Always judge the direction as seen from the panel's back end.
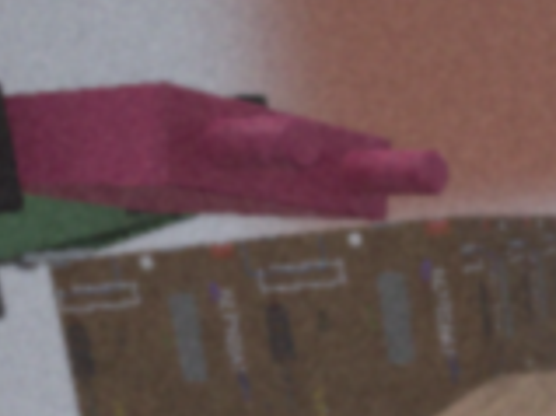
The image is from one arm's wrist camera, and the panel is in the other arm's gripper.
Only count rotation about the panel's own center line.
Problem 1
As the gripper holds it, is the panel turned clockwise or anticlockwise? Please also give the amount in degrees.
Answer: 10° anticlockwise
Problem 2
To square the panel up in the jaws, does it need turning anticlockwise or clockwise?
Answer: clockwise
